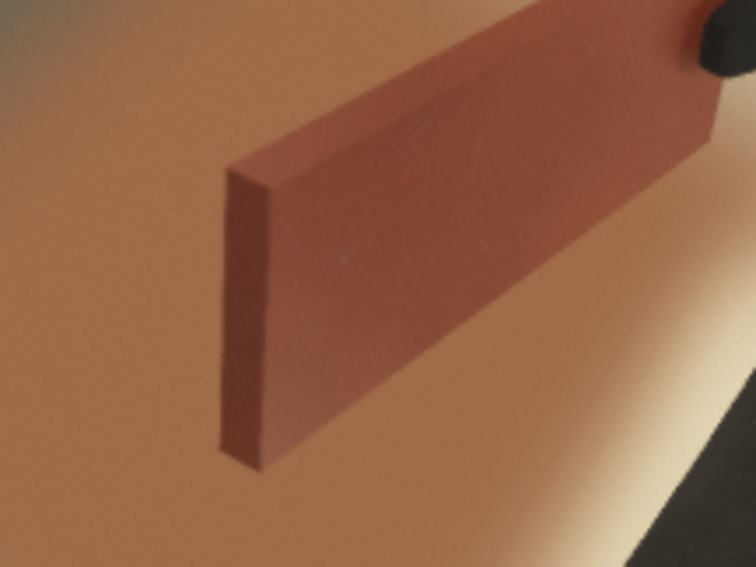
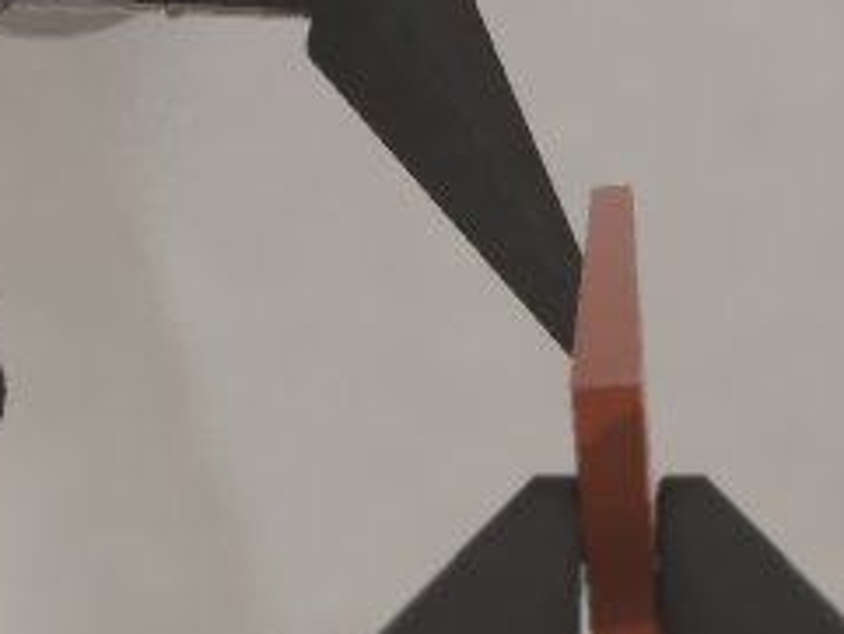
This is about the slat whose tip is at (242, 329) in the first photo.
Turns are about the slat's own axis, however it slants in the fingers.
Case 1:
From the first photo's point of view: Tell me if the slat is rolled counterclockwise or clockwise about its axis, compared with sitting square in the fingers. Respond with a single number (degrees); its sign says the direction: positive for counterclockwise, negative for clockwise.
-4
